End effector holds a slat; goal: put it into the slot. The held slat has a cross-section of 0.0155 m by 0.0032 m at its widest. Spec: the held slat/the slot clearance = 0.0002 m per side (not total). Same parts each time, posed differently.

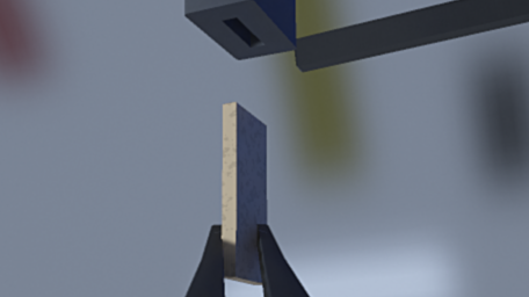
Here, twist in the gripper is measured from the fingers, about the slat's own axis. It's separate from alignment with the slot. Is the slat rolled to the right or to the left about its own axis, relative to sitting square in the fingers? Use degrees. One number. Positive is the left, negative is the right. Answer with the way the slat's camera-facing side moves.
29
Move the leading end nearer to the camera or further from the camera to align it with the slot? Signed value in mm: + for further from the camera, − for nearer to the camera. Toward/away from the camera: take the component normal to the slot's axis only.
-0.1
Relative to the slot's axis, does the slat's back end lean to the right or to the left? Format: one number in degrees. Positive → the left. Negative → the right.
1
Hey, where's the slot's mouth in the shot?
(244, 33)

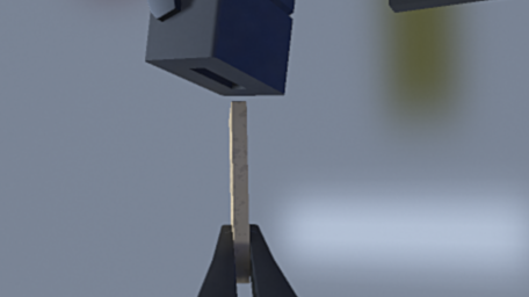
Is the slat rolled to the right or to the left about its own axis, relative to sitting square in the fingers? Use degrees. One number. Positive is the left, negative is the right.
0
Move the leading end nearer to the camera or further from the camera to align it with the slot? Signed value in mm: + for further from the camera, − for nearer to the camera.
-12.2
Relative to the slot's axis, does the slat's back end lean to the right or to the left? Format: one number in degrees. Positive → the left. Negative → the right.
-7
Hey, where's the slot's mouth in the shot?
(219, 79)
